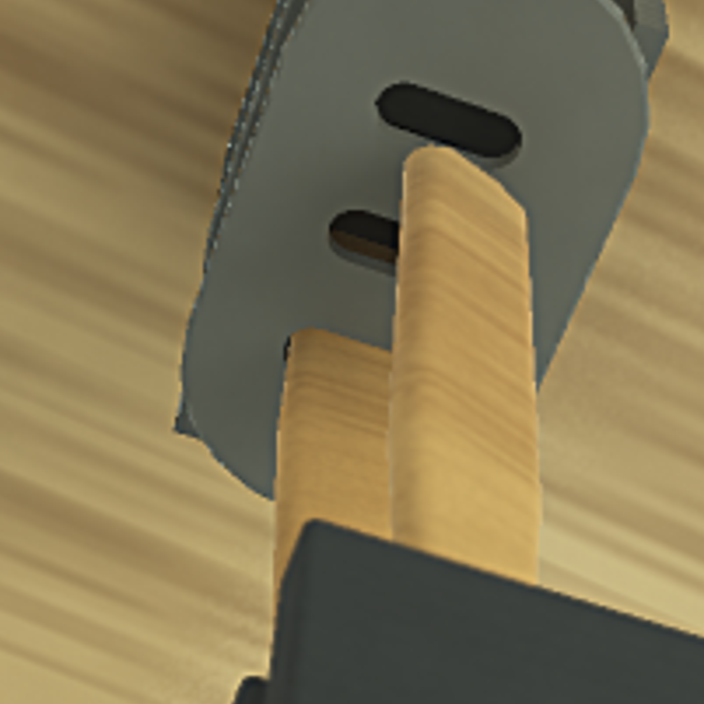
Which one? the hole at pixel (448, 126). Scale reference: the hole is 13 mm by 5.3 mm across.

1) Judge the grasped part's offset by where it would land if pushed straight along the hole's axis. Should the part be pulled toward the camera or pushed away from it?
pulled
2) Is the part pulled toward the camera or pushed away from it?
pushed
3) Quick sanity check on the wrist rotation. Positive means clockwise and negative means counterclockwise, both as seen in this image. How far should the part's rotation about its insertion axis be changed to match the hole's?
-18°
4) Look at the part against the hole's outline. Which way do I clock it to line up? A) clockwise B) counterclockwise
B
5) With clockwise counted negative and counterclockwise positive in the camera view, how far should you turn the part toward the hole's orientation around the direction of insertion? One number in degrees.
+18°
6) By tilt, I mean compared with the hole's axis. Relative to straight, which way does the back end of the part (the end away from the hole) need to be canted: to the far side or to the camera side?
Far side
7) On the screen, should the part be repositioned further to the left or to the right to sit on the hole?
It should be repositioned further to the left.
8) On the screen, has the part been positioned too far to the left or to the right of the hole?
It has been positioned too far to the right.
